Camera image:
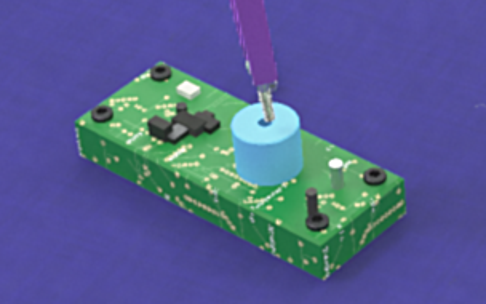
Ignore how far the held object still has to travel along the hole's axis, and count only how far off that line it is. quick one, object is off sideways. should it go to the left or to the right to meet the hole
to the left

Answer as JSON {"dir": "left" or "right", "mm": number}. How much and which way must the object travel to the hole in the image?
{"dir": "left", "mm": 1}

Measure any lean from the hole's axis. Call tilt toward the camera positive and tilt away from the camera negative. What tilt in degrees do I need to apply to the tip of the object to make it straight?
+10°

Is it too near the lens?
Yes

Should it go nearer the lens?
No

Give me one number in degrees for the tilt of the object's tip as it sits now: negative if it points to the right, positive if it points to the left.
-5°
